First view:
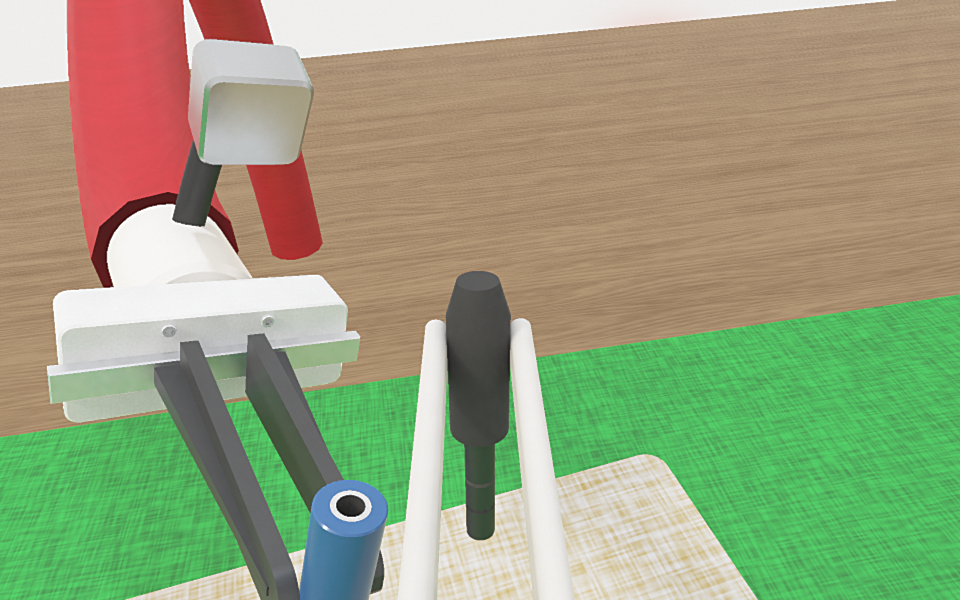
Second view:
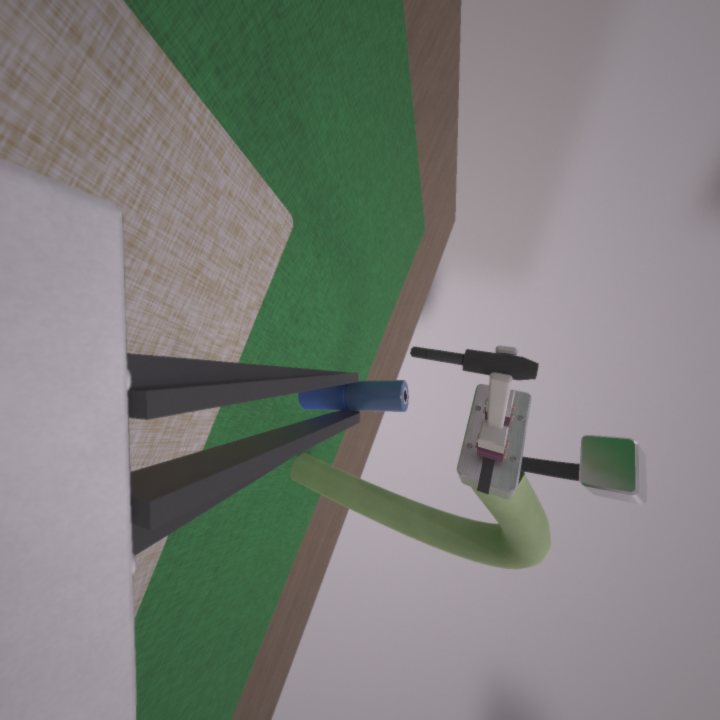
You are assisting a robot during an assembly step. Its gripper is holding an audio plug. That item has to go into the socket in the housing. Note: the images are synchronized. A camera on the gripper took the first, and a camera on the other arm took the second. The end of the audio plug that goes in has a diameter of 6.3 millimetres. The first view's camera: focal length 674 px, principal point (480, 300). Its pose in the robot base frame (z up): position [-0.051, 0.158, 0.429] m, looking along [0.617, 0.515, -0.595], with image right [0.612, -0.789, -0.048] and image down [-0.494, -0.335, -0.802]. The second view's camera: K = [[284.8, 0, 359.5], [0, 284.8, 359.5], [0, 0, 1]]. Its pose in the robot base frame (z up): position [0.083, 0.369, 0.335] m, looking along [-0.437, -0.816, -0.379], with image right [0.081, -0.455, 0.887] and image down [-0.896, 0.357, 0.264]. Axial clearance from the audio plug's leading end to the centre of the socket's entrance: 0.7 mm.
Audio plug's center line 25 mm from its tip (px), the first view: (479, 446)
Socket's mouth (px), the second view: (405, 395)
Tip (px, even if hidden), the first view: (480, 532)
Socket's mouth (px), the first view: (350, 505)
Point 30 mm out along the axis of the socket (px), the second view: (465, 396)
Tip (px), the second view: (411, 351)
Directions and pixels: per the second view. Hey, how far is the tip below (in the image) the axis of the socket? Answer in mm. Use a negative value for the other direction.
-25
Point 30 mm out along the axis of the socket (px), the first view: (370, 398)
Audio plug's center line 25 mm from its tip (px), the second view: (455, 358)
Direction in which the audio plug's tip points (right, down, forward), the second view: [-0.87, -0.16, 0.47]
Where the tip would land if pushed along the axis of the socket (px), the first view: (479, 534)
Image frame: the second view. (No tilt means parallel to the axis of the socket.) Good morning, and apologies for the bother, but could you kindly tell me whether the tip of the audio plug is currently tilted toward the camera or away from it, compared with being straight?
Away
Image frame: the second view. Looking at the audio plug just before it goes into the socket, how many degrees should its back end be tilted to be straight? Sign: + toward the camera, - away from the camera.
-6°
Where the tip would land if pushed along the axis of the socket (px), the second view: (410, 351)
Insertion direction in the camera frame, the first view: [-0.22, 0.86, 0.46]
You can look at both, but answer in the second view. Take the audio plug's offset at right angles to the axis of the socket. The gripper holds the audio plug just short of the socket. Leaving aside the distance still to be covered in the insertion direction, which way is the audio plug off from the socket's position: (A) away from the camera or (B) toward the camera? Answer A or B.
A
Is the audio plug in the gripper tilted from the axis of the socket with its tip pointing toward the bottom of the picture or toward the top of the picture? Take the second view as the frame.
Up
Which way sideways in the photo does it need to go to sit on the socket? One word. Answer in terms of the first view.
left
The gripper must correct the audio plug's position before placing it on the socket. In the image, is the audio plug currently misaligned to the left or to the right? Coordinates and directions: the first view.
To the right
